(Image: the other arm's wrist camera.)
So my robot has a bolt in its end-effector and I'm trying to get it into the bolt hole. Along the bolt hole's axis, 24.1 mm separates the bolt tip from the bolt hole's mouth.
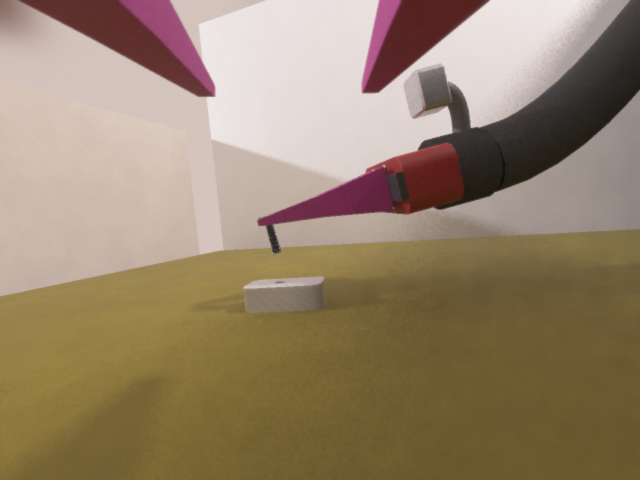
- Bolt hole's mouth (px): [280, 282]
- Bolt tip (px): [277, 253]
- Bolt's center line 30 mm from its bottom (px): [267, 217]
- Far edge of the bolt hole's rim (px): [280, 281]
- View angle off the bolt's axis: 82 degrees
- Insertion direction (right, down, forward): [0.09, 0.99, 0.08]
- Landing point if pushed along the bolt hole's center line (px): [280, 282]
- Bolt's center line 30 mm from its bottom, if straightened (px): [273, 216]

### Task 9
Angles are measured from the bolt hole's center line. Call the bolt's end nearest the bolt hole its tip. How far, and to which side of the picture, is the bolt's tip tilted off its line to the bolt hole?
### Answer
10° to the right

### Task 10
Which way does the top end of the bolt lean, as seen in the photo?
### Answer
Left
